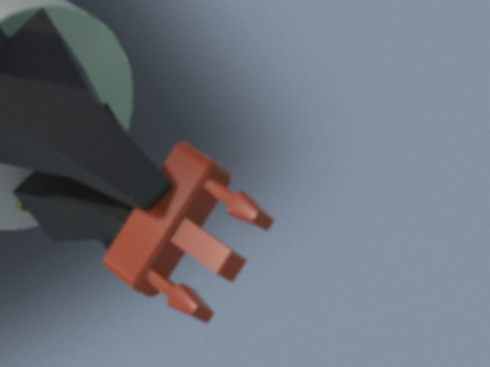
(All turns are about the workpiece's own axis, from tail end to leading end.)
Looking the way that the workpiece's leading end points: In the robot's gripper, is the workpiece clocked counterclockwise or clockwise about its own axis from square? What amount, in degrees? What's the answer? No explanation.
Clockwise, 19 degrees

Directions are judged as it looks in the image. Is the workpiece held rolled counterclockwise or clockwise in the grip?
Counterclockwise
